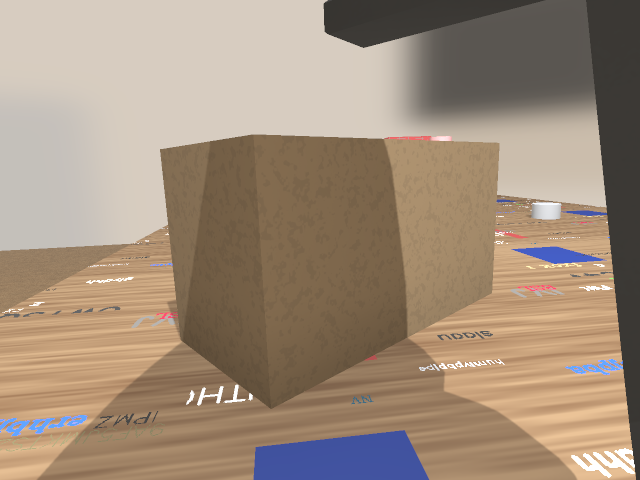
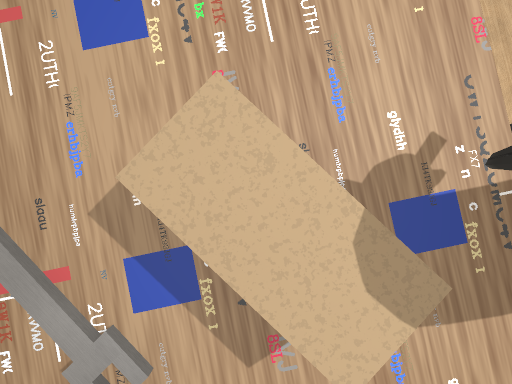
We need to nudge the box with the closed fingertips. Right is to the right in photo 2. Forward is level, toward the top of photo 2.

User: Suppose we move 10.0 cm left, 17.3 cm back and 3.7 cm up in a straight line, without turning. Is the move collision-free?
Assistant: Yes
